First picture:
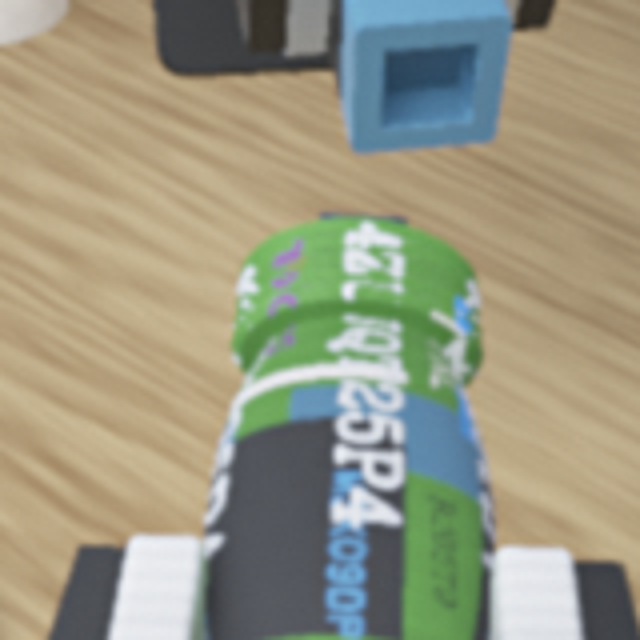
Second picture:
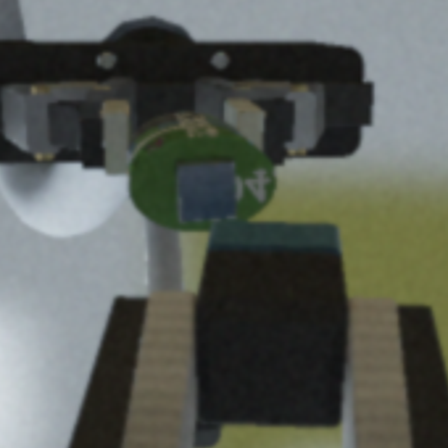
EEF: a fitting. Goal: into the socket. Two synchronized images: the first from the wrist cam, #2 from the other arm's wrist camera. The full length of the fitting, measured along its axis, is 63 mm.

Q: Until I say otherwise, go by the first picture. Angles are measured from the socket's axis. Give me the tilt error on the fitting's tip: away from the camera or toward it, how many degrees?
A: Away from the camera, 13°

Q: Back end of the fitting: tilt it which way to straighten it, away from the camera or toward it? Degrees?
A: Away from the camera, 13°

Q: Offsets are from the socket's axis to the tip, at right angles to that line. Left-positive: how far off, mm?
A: 12.0 mm

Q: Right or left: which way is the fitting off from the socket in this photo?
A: It's off to the left.

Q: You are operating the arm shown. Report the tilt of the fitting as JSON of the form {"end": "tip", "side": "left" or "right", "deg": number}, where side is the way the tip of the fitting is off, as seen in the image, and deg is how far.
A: {"end": "tip", "side": "right", "deg": 8}

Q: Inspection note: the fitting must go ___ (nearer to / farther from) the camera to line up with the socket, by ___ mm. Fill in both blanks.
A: Nearer to, 1.9 mm

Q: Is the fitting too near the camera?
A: No
